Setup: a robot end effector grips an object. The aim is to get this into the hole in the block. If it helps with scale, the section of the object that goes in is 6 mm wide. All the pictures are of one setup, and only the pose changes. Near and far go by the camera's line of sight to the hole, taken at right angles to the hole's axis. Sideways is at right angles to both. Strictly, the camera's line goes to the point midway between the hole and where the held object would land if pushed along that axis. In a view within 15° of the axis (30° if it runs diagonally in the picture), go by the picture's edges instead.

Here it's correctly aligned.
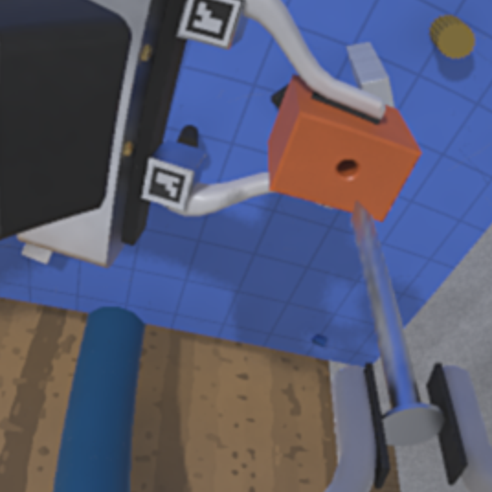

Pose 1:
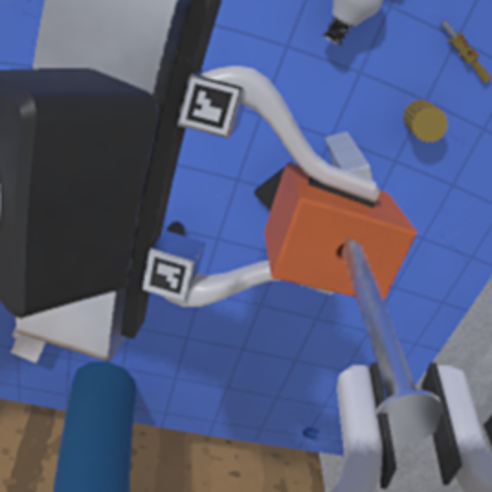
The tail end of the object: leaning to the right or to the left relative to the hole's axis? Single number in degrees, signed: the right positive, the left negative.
-2

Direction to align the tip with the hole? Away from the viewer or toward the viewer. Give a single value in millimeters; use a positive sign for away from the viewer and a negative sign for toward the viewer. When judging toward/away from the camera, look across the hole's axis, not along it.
9.7

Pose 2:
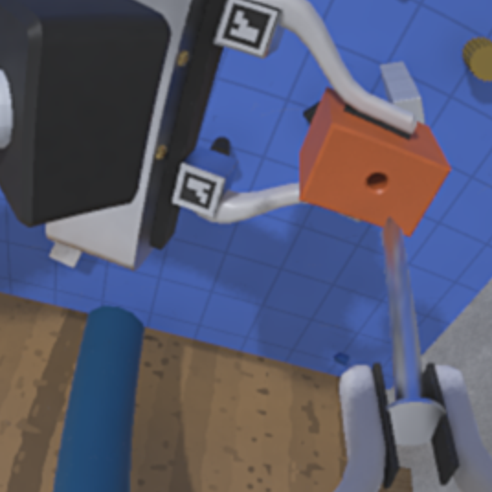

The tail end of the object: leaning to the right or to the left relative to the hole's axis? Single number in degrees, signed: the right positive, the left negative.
-3

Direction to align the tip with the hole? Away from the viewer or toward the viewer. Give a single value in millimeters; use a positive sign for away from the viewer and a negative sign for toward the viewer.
-2.5
